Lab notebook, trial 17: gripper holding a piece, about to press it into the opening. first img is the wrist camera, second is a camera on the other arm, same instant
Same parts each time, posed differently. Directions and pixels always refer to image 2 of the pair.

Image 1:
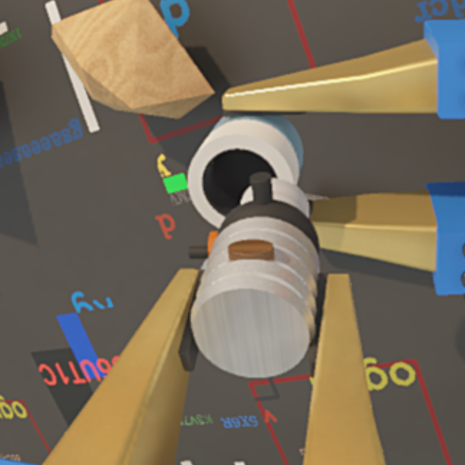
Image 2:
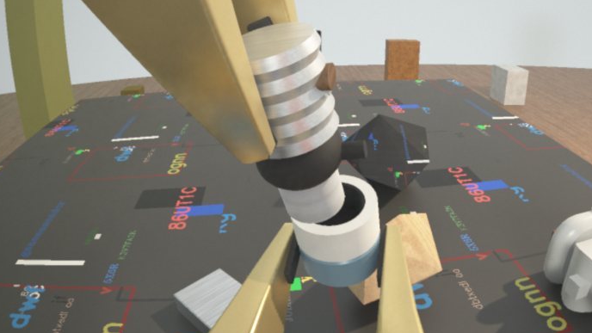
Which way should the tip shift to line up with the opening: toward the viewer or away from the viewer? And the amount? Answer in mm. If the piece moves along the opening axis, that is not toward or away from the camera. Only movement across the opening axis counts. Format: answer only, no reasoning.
Away, 8.3 mm
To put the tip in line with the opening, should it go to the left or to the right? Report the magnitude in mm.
Right, 4.4 mm
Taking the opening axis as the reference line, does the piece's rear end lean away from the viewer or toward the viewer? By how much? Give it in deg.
0 degrees
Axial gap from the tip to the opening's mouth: 8.3 mm

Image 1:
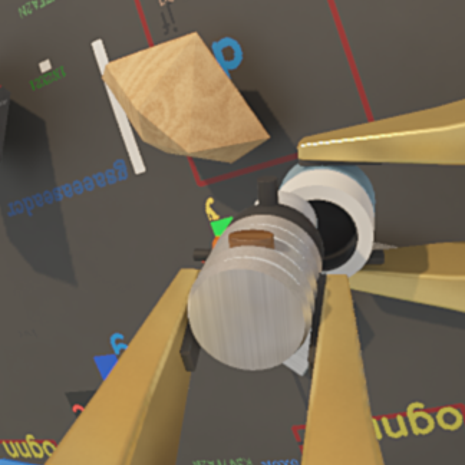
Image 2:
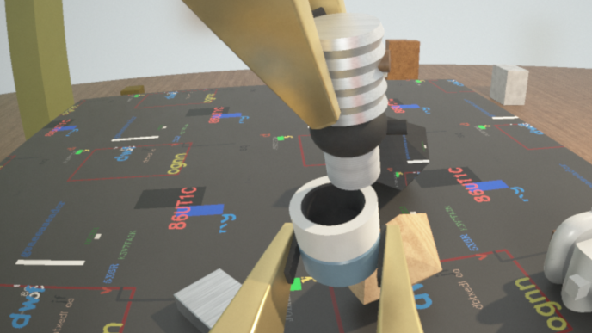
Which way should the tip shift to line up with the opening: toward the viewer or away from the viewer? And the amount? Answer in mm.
Toward, 5.7 mm
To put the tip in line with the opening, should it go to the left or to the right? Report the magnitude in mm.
Left, 7.0 mm
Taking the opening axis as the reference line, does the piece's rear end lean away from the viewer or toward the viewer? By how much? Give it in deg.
0 degrees
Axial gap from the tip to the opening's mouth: 4.7 mm

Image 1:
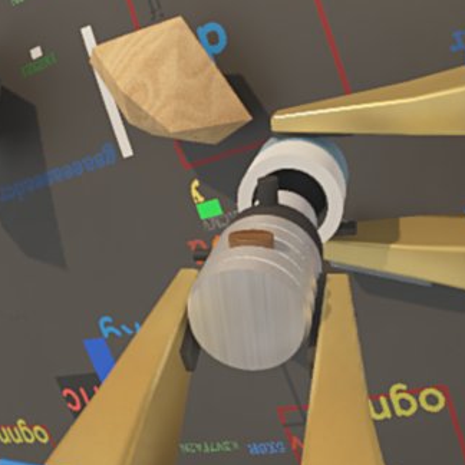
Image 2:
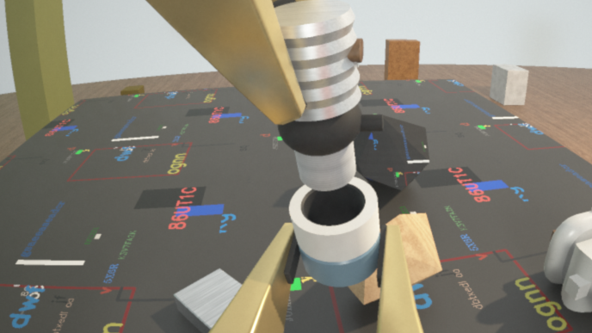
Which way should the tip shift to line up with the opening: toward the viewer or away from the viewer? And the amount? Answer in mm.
0.0 mm
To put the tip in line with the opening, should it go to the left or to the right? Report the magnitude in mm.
0.0 mm
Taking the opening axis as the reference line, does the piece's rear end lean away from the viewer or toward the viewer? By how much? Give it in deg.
0 degrees
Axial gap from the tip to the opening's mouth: 10.5 mm

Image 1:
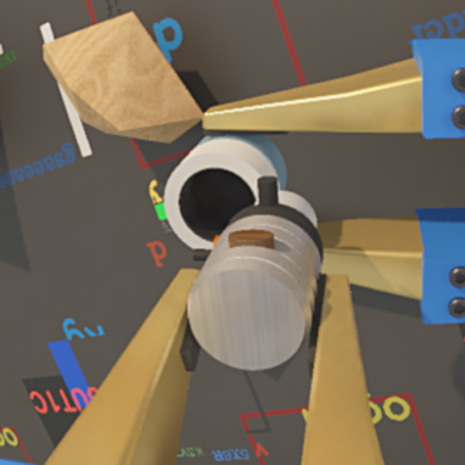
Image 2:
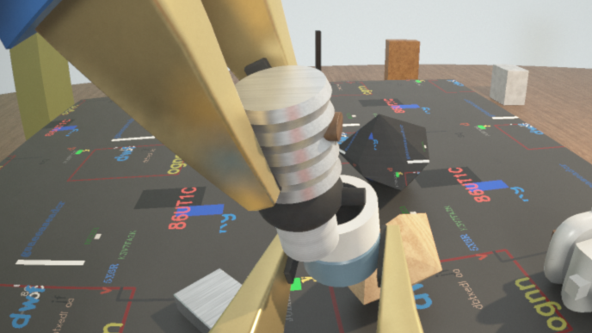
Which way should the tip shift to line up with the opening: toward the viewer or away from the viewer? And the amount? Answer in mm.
Away, 12.9 mm
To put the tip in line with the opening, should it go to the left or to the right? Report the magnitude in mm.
Right, 7.9 mm
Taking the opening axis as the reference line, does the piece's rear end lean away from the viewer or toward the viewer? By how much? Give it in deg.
0 degrees
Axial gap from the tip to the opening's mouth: 0.2 mm

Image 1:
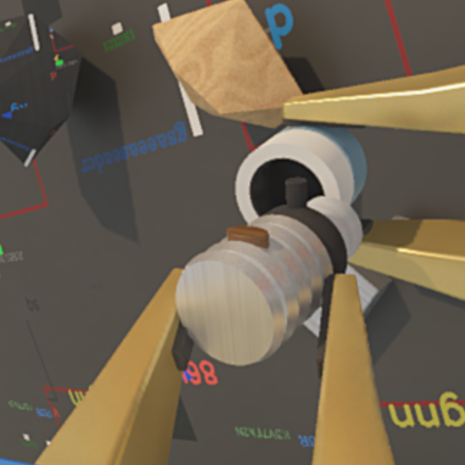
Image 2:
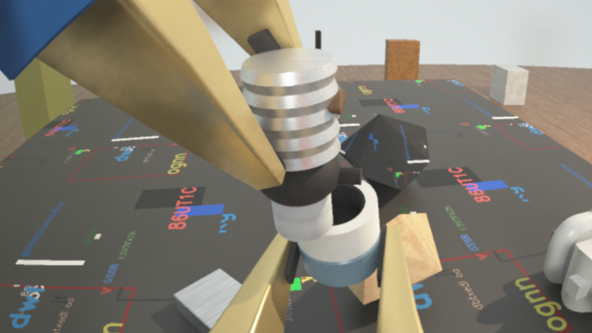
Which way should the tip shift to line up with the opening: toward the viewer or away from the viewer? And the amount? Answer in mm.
Away, 8.6 mm
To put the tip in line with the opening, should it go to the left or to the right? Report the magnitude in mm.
Right, 8.7 mm
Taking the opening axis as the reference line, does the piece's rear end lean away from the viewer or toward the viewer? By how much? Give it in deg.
Away, 6 degrees
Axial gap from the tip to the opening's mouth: 2.2 mm
